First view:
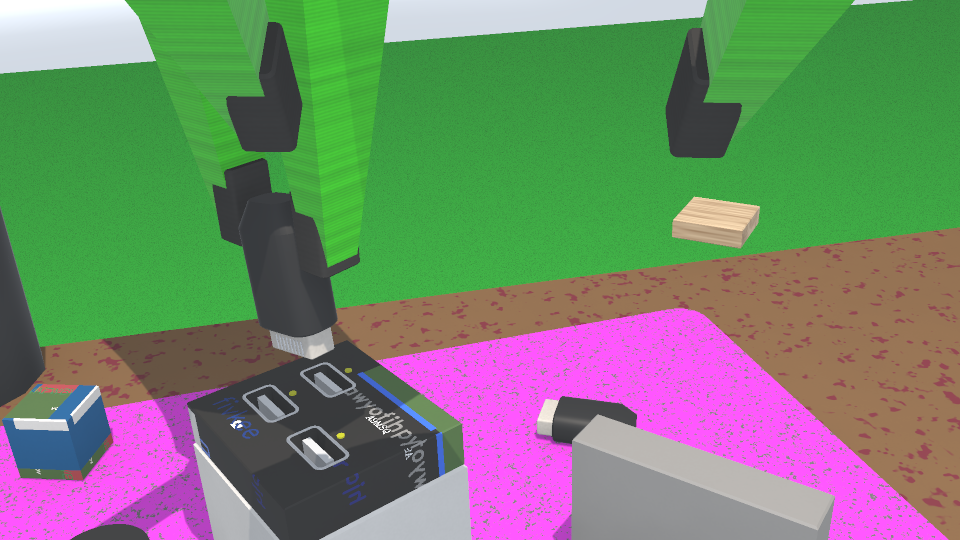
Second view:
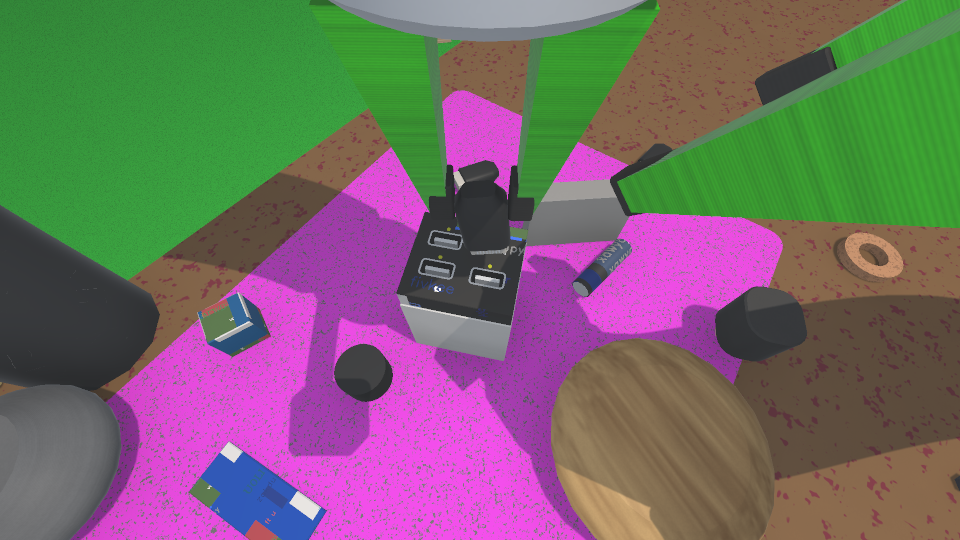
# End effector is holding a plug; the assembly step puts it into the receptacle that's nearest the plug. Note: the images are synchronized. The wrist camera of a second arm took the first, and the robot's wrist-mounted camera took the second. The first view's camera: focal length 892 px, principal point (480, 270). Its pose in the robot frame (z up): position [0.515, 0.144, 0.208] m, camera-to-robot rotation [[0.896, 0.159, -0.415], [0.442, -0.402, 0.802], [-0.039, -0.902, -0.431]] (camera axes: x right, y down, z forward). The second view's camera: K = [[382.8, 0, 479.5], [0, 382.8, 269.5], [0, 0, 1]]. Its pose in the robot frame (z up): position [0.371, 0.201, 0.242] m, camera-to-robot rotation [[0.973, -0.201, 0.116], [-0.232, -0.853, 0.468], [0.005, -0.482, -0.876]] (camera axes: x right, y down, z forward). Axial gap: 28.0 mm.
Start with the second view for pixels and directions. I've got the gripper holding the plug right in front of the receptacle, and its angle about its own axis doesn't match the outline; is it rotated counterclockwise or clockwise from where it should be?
It's rotated 11° counterclockwise from where it should be.
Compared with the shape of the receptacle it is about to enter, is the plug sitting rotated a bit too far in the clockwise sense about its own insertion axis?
No
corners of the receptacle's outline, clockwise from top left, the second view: (473, 268), (504, 274), (501, 288), (469, 282)
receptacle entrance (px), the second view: (487, 278)
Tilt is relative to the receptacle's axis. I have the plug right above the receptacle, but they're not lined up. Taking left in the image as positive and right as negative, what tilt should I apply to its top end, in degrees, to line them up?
-7°
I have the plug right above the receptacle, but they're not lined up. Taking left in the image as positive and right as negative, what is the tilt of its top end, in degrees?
7°
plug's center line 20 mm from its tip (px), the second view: (483, 218)
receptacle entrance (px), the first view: (317, 447)
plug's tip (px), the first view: (303, 348)
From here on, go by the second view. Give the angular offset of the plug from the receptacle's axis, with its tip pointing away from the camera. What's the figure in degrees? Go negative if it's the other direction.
-2
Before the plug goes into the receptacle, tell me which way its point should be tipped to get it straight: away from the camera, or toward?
Away
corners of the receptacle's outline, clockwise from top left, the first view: (288, 438), (315, 426), (347, 455), (319, 469)
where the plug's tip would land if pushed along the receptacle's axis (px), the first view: (317, 447)
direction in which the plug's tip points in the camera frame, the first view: [0.12, 0.94, 0.33]
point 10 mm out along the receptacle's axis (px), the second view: (487, 268)
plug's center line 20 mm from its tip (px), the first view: (287, 266)
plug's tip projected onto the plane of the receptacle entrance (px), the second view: (487, 278)
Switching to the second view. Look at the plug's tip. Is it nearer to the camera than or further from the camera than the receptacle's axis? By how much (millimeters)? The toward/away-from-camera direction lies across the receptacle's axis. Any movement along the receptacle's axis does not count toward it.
0.1 mm further
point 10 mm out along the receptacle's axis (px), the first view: (312, 413)
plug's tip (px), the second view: (488, 247)
